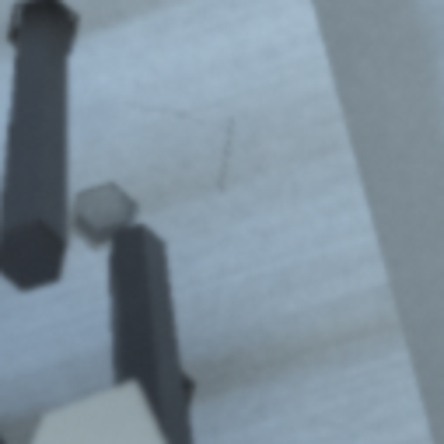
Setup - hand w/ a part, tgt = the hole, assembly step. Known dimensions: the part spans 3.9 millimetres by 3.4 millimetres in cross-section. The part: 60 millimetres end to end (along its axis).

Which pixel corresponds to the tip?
[136, 250]

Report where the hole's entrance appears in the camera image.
[104, 217]

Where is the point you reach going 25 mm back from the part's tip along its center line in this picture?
[147, 382]

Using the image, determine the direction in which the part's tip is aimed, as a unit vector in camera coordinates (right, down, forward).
[0.00, -0.42, 0.91]

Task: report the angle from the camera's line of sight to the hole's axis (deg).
16 degrees

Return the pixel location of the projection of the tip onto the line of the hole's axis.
[108, 307]

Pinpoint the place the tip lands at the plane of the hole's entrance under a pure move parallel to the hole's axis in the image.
[128, 166]

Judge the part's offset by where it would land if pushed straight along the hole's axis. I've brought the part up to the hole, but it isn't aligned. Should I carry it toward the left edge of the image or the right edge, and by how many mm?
The left edge, 2.0 mm

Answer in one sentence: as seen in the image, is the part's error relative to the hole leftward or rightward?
Its error is rightward.

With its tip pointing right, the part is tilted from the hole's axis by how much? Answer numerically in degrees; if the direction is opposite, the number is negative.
0

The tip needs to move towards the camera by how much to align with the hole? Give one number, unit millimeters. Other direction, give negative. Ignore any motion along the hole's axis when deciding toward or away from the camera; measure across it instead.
-3.7

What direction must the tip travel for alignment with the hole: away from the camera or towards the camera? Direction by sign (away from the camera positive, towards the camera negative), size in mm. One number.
3.7

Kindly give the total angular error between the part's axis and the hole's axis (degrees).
0 degrees
